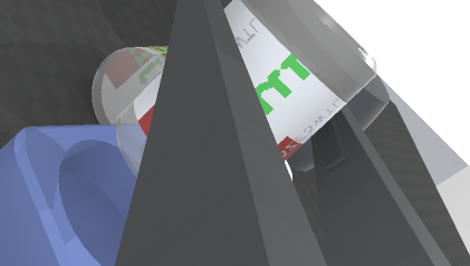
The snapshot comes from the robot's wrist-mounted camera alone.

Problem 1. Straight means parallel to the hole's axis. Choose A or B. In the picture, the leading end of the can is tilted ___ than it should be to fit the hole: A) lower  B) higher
A
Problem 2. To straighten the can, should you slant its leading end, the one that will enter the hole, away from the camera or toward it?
away
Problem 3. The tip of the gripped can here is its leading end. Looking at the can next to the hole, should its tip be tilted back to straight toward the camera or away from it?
Its tip should be tilted back away from the camera.
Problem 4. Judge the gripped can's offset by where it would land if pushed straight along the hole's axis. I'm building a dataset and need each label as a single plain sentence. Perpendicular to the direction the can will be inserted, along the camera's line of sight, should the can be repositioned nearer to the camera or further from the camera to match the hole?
It should be repositioned further from the camera.
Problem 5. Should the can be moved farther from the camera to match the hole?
Yes
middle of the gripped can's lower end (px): [163, 171]
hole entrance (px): [121, 206]
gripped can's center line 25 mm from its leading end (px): [231, 105]
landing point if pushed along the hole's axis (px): [117, 207]
